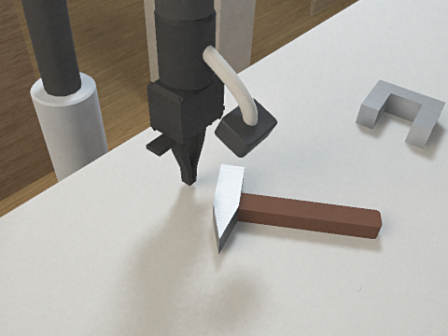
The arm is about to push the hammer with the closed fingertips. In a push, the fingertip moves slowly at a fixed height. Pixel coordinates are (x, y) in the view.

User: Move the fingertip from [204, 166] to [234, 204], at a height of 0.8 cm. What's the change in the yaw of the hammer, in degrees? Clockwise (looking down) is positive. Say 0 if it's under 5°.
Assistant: 29
